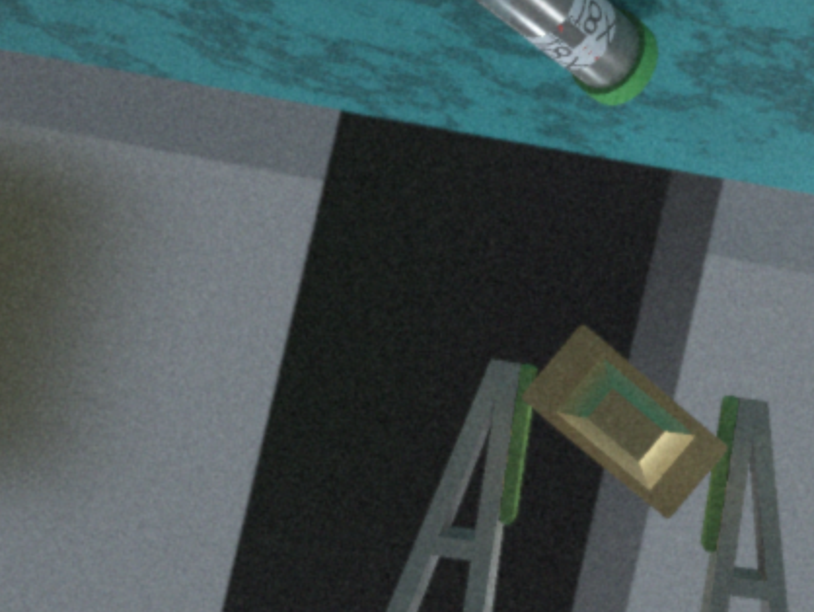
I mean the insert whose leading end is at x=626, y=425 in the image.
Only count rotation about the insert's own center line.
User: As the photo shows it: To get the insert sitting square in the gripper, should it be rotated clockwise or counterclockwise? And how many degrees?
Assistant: Counterclockwise, 31.6°

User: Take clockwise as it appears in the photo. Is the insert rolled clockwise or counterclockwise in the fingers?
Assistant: Clockwise

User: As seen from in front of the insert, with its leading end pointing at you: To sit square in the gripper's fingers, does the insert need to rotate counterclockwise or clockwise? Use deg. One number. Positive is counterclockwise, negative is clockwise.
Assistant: 31.6

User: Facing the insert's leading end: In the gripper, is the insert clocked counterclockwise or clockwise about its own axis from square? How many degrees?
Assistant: Clockwise, 31.6°
